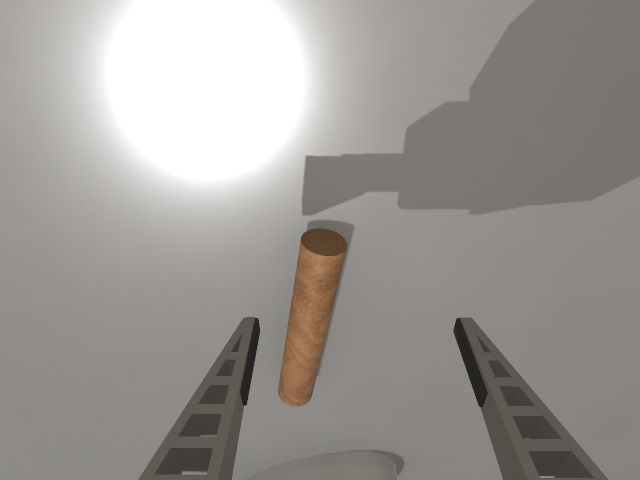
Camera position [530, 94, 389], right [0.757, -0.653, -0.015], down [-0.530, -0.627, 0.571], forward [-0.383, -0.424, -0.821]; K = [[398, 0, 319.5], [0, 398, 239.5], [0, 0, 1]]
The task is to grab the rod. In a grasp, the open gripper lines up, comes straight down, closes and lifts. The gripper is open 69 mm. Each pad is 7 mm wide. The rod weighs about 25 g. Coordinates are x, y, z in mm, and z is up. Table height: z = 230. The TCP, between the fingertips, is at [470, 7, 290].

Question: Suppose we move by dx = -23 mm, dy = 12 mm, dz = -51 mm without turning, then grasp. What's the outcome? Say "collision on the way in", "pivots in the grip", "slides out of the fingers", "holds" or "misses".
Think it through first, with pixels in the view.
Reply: Open fingertips: [221, 251] and [368, 251]
Their height above the table: 9 mm
Way in: clear.
The fingers overlap it by 12 mm from their tips.
Width at the pads: 21 mm
Once gripped, the pads press on it head-on.
Weight: about 25 g
Center of mass: [307, 327], 50 mm horizontally from the middle of where it's gripped
The pads can hold that.
Answer: holds

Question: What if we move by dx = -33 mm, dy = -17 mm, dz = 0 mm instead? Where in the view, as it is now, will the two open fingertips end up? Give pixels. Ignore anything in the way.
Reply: [232, 383] and [403, 384]

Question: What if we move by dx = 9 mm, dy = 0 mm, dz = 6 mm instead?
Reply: [275, 326] and [483, 326]

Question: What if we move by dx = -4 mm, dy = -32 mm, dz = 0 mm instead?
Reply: [310, 371] and [487, 372]
